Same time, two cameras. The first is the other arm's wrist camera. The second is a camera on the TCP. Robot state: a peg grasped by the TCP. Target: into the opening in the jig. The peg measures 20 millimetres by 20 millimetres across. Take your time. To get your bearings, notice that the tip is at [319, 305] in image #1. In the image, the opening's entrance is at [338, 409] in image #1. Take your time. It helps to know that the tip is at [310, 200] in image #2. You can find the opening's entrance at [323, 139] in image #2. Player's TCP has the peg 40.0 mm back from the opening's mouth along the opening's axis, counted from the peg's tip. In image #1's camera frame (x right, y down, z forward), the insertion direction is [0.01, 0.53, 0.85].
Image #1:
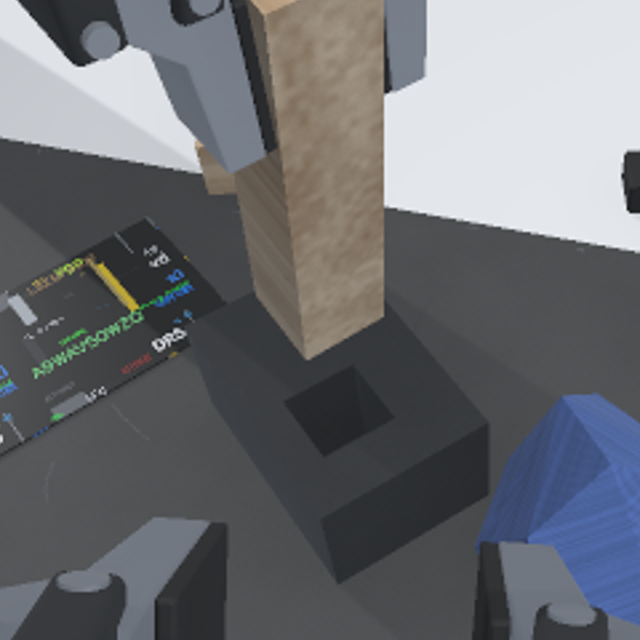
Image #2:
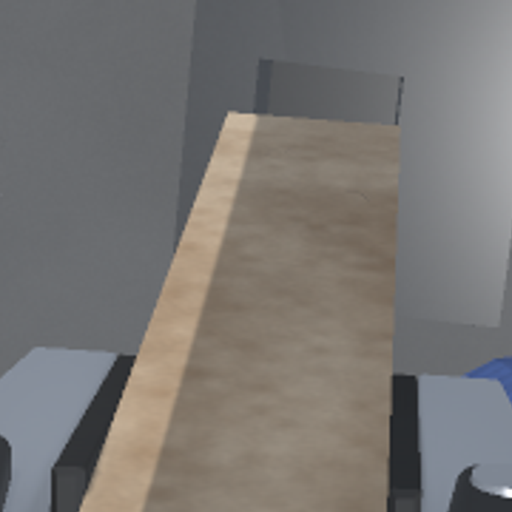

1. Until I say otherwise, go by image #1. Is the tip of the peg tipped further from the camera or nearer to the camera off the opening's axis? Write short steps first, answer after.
If it were straight, the peg would be seen about 42° from end-on
It's seen about 34° from end-on
Its back end leans 42 - 34 = 8° nearer to the camera, so its tip points further from the camera
So: further
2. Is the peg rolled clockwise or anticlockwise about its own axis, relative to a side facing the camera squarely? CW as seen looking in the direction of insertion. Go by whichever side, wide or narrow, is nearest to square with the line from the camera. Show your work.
Across its tip, its midline runs from [280, 327] to [358, 284]
Square to the camera, that would run from [273, 309] to [365, 302]
So it's rolled about 29° anticlockwise
So: anticlockwise
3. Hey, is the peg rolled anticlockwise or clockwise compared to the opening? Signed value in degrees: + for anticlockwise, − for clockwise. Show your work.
Across its tip, its midline runs from [280, 327] to [358, 284]
Matched to the opening, that would run from [279, 326] to [359, 286]
So it's rolled about 3° anticlockwise
So: +3
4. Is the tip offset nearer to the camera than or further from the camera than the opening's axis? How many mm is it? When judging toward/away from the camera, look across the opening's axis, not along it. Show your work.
Tip at [319, 305], opening at [338, 409]
Gap along the axis ≈ 40.0 mm
Pushed straight in, it lands at [341, 412]
Its miss has a component of 2.8 px nearer to the camera
Scale that way ≈ 3.25 px/mm
Offset = 2.8 / 3.25 = 0.9 mm
So: nearer, 0.9 mm
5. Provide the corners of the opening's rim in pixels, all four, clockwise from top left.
[282, 401], [352, 364], [395, 418], [323, 457]
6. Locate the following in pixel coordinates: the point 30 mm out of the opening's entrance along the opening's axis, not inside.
[322, 332]
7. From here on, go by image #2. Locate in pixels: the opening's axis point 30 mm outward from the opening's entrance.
[312, 176]
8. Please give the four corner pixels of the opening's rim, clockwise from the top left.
[258, 58], [403, 76], [386, 217], [244, 200]
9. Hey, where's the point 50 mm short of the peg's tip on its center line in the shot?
[276, 386]
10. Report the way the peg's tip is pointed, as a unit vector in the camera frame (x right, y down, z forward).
[-0.02, -0.39, 0.92]
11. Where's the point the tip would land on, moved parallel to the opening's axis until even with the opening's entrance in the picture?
[324, 146]
